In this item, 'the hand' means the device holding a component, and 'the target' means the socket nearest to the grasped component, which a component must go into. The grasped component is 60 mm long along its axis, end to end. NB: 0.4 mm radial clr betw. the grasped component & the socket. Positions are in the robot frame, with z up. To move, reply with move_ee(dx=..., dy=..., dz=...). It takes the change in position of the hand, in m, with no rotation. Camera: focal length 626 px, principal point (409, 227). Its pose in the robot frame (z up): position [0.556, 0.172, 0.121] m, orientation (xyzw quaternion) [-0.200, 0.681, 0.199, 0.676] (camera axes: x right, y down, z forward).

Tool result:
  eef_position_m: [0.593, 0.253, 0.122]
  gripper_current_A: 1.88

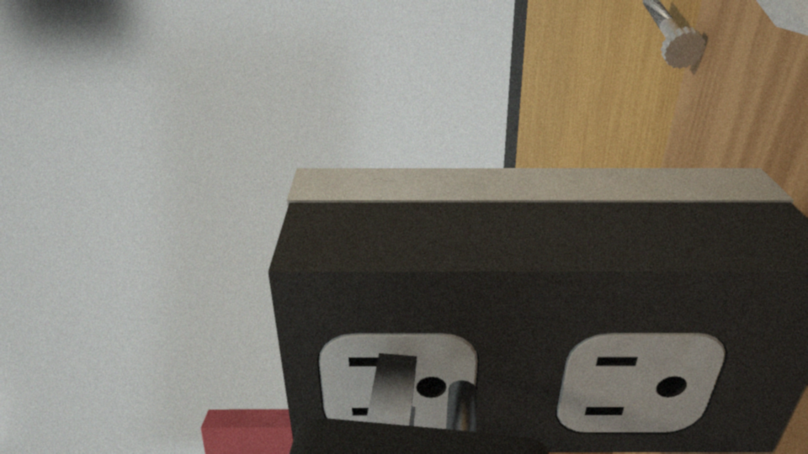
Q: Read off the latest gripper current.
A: 1.88 A

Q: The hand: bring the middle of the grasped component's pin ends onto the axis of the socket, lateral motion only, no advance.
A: move_ee(dx=0.000, dy=0.005, dz=0.005)
